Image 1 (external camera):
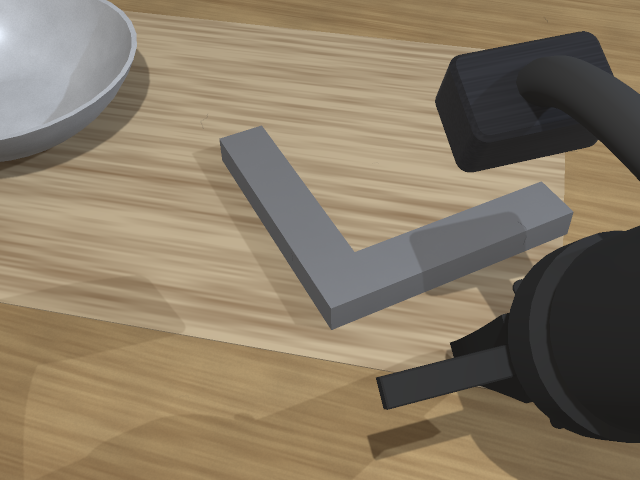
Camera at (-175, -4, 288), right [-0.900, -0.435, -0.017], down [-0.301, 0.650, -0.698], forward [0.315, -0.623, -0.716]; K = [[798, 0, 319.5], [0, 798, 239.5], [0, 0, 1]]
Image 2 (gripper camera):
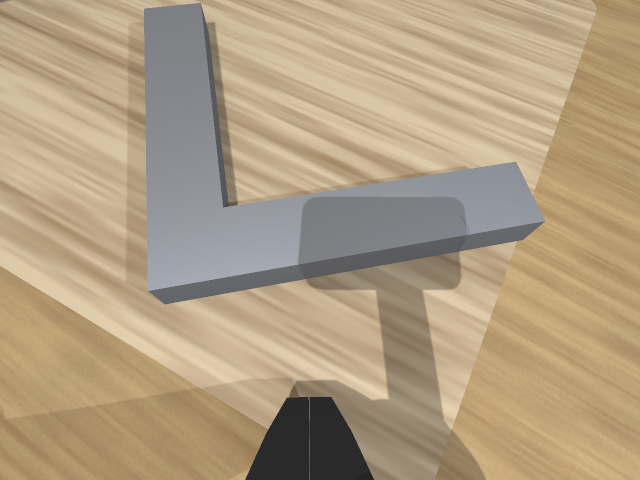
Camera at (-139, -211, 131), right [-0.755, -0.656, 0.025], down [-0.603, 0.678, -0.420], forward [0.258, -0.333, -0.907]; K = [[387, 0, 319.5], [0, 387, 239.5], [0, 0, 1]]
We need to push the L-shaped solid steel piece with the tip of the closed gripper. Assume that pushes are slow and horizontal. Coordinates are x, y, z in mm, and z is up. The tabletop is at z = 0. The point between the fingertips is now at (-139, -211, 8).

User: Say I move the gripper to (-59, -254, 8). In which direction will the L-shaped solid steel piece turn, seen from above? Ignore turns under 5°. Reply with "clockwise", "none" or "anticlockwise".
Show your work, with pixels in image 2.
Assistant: The push goes from (309, 417) to (226, 171).
In image 2, it goes mostly up.
The center of mass is at (267, 171).
The push's line passes left of the center of mass.
Pushing up, left of the center of mass, turns it clockwise.
Answer: clockwise

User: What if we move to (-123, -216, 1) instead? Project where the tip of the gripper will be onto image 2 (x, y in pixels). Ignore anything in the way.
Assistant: (282, 368)

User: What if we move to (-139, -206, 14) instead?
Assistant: (295, 434)
